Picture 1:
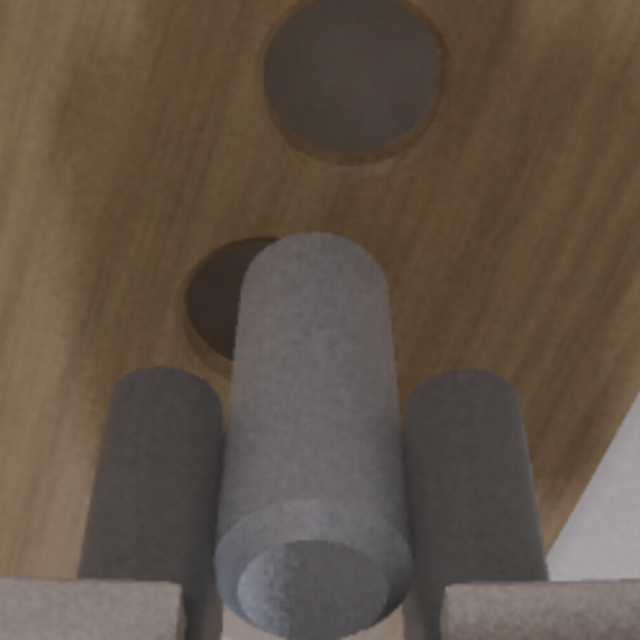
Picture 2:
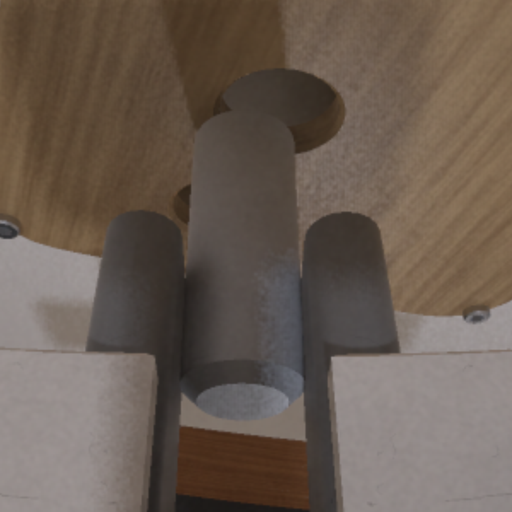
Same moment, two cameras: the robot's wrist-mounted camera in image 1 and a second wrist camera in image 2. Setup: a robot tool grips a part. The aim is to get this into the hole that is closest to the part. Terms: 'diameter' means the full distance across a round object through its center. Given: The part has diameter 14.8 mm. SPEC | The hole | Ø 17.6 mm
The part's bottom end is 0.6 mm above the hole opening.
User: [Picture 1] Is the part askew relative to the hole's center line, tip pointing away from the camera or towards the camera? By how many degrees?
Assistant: towards, 4°
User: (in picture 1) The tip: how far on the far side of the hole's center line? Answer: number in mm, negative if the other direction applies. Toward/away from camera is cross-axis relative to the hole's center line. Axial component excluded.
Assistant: -4.4
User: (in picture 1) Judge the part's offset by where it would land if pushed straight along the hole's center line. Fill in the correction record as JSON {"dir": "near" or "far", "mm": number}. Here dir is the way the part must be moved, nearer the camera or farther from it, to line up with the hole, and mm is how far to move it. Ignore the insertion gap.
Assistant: {"dir": "far", "mm": 4.4}
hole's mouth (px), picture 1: (265, 321)
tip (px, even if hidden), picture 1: (314, 286)
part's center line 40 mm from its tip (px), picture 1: (313, 565)
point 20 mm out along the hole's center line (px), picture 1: (260, 428)
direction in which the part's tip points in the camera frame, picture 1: [-0.01, -0.53, 0.85]
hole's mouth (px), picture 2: (279, 114)
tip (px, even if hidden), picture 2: (244, 135)
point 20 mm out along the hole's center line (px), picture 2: (280, 230)
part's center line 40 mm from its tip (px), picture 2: (242, 380)
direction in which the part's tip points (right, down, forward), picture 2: [0.00, -0.75, 0.66]
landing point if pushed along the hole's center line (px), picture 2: (244, 133)
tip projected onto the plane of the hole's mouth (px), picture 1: (314, 284)
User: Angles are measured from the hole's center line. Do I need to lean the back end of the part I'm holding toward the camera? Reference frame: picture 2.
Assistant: No.
